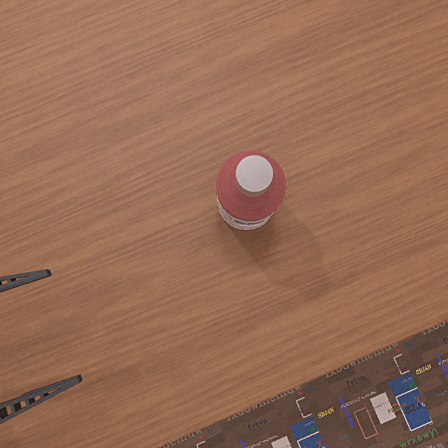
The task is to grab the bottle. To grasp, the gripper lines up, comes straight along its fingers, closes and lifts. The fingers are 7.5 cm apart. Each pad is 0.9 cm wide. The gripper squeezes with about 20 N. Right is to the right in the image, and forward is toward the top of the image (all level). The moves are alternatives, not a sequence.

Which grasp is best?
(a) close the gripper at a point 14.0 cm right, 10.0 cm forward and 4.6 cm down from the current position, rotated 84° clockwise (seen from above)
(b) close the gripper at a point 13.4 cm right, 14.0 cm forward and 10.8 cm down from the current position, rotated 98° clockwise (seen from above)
(a)

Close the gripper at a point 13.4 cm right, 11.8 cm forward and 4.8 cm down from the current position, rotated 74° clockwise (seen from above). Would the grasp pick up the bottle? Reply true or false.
true

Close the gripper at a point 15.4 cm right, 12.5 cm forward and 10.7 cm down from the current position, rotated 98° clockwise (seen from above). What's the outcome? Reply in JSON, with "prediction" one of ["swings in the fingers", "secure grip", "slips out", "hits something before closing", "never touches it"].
{"prediction": "hits something before closing"}

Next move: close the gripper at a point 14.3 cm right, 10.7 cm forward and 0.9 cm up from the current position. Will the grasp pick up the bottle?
No

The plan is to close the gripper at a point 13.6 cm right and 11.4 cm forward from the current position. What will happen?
It's held firmly, and lifts cleanly.

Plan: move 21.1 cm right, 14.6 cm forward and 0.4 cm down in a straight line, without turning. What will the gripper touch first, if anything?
Nothing

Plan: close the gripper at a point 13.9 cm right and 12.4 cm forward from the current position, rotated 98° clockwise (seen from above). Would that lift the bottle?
No.

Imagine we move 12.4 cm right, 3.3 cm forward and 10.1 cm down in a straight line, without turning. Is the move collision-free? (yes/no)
yes

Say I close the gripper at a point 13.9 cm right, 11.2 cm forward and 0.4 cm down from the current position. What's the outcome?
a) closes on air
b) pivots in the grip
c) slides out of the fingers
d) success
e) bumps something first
d

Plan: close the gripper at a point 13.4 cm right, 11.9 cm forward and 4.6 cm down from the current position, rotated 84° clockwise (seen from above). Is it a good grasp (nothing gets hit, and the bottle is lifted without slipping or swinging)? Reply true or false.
true

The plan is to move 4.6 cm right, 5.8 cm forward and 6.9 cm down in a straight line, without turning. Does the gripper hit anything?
No.

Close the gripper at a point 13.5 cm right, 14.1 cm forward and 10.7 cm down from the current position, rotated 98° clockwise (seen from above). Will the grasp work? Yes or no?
No

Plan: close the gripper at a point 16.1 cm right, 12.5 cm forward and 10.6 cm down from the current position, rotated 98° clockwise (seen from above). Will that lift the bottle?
No
